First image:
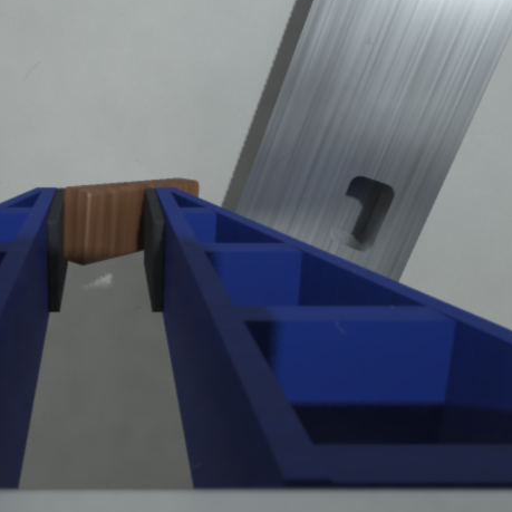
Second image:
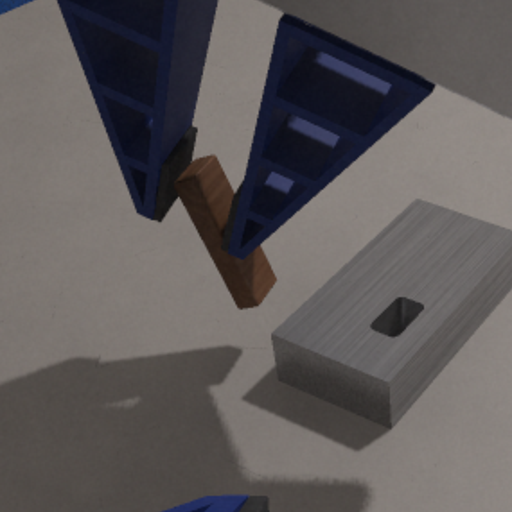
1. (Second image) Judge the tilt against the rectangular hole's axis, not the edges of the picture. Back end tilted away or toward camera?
away
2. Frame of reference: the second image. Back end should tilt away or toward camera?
toward
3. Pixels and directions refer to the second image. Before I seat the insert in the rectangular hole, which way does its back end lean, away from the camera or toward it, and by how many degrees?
Away from the camera, by 13 degrees.
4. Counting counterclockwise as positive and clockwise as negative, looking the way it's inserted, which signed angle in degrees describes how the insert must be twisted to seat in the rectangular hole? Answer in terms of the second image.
-17°
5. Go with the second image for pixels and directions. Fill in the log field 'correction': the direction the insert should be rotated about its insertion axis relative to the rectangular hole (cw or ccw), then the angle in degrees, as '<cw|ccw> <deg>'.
cw 17
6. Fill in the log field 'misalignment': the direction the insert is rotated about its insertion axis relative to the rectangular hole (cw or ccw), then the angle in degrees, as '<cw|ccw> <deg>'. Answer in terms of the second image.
ccw 17
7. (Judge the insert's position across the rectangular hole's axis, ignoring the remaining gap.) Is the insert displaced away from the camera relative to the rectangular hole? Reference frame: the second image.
Yes
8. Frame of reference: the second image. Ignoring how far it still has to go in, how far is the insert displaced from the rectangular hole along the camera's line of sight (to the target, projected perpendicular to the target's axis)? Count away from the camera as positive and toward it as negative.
+13 mm
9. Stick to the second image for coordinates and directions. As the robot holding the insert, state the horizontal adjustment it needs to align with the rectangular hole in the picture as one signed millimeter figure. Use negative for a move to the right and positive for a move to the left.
-38 mm
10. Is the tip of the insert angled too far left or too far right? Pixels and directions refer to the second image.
Too far right
